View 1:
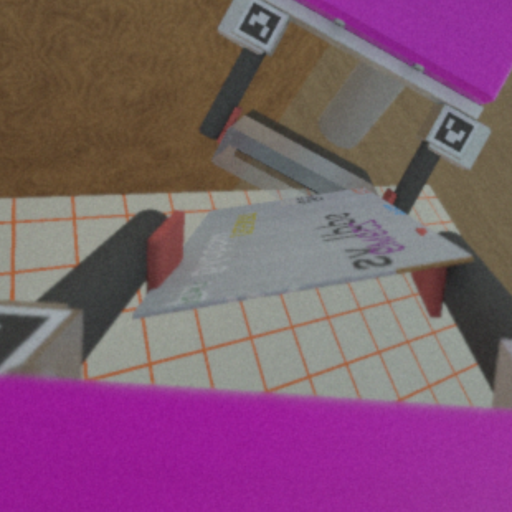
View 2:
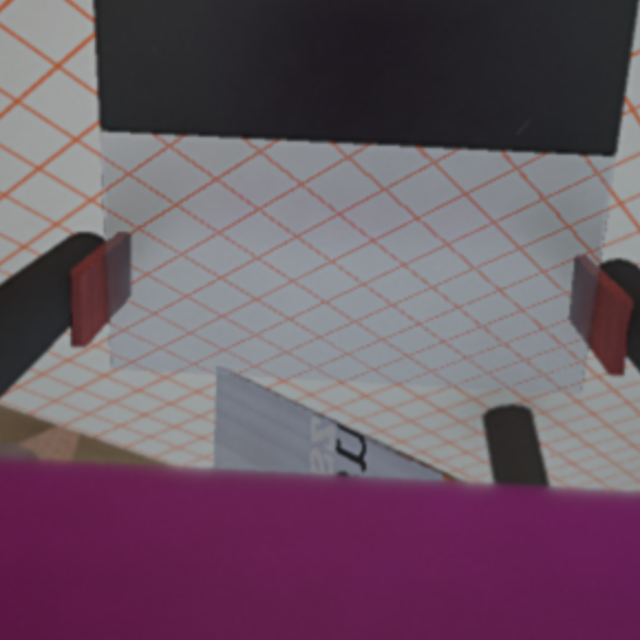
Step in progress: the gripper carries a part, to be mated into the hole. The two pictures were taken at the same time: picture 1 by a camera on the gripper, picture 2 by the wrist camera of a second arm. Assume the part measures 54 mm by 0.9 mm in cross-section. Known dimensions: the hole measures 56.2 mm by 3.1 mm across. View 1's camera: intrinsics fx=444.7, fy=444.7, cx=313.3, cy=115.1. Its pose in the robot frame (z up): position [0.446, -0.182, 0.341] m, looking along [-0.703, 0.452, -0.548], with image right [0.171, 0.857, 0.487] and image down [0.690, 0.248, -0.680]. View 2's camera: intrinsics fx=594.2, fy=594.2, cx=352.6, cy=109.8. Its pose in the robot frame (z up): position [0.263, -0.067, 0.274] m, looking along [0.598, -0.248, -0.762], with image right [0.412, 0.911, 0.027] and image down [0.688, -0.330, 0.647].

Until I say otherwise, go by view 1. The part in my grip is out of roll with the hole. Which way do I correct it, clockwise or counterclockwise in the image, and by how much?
Clockwise, by 36°.

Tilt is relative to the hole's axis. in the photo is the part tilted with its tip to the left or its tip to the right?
left

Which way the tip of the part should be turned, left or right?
It should be turned to the right.

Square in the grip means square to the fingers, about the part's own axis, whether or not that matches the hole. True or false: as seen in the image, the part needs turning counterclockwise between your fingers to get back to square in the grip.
False

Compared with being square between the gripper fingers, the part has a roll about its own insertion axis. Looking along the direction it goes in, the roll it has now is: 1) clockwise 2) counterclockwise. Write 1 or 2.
2

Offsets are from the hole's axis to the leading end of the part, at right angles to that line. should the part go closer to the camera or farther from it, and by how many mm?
closer to the camera, 1 mm

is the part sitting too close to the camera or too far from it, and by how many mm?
too far from the camera, 1 mm

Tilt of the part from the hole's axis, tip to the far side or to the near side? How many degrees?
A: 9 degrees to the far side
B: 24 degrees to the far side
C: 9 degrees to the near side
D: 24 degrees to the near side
A

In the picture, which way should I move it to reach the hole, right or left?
right

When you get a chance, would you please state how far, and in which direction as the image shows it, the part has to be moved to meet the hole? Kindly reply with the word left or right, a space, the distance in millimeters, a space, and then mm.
right 3 mm

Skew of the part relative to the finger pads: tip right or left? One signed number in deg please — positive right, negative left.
-5

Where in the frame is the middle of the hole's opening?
(299, 187)

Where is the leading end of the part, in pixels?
(288, 199)

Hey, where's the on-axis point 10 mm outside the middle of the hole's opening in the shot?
(299, 194)

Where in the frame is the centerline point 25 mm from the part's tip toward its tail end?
(291, 213)

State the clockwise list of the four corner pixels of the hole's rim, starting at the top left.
(236, 148), (365, 218), (361, 224), (232, 155)

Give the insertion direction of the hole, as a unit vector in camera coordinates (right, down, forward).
[0.00, -0.12, 0.99]

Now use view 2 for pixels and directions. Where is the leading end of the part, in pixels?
(326, 416)

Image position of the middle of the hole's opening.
(346, 348)

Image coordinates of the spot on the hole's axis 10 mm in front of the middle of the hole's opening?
(344, 403)

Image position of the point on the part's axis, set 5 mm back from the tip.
(325, 446)

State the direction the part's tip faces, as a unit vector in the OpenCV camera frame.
[0.04, -1.00, -0.04]

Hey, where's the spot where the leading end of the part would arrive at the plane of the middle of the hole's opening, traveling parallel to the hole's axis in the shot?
(329, 339)

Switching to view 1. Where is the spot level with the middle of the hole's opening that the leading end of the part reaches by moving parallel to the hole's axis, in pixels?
(290, 188)
